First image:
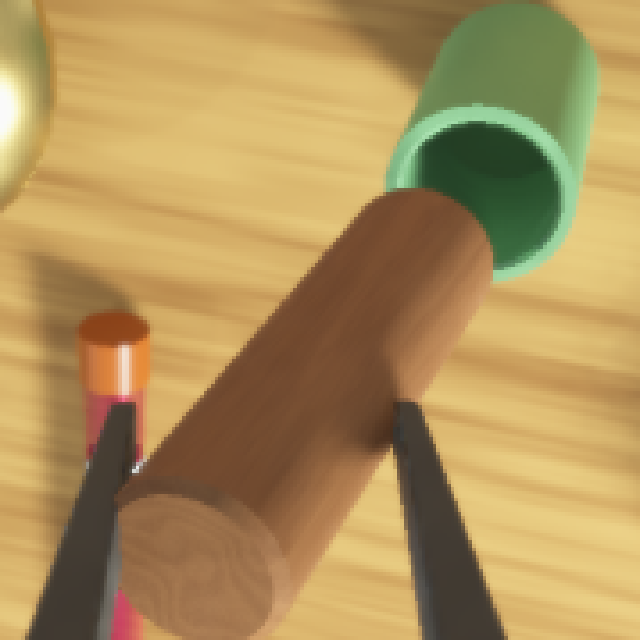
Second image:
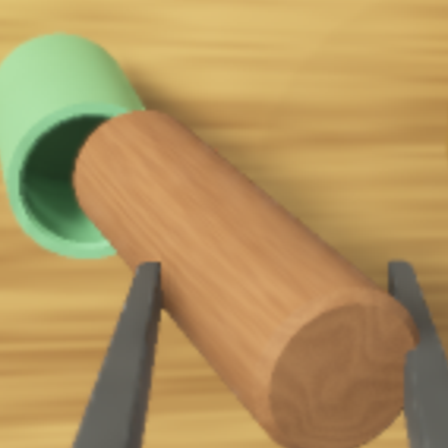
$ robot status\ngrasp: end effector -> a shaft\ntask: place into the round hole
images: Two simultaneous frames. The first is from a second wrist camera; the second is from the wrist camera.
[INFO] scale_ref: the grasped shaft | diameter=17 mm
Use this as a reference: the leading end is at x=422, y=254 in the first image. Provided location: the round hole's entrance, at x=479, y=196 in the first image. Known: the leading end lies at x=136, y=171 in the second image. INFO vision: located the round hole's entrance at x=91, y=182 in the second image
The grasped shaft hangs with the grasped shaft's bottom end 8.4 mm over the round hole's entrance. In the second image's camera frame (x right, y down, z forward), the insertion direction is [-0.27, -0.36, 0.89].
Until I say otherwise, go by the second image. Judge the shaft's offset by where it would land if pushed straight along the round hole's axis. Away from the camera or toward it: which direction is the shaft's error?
Toward the camera.
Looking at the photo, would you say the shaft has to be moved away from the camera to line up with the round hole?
Yes
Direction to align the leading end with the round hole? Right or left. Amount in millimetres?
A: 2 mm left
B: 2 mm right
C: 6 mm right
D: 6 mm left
D
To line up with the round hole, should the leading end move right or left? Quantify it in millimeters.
left, 6 mm
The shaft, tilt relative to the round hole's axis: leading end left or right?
left
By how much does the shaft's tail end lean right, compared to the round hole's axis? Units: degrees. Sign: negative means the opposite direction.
+8.2
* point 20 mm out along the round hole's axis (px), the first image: x=453, y=274
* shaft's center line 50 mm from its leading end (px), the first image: x=244, y=495
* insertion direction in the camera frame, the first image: [0.23, -0.50, 0.84]
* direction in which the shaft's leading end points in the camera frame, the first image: [0.37, -0.48, 0.80]
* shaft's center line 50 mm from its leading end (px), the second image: x=294, y=328
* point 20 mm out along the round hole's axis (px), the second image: x=112, y=237
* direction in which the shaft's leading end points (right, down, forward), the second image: [-0.41, -0.34, 0.85]
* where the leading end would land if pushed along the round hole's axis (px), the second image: x=127, y=151
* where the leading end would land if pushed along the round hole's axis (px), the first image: x=434, y=222
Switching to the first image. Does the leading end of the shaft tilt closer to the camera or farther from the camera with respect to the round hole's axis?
closer
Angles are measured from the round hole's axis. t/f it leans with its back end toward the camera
false
